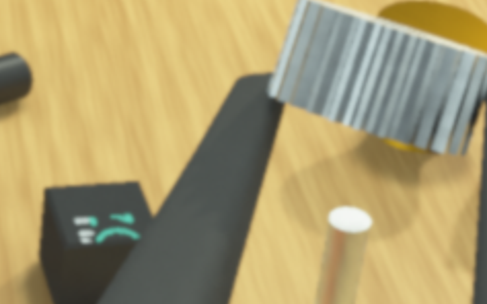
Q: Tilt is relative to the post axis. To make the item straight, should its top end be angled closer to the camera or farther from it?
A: It should be angled closer to the camera.
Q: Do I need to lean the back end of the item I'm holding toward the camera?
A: Yes.
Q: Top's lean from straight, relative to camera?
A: 26° away from the camera.
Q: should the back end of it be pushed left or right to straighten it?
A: left
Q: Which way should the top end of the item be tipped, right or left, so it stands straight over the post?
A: It should be tipped left.
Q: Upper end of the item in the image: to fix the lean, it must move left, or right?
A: left
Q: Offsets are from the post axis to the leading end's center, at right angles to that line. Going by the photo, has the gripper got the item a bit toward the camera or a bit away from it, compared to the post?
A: A bit toward the camera, 4.6 mm.
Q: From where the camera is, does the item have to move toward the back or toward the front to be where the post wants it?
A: back
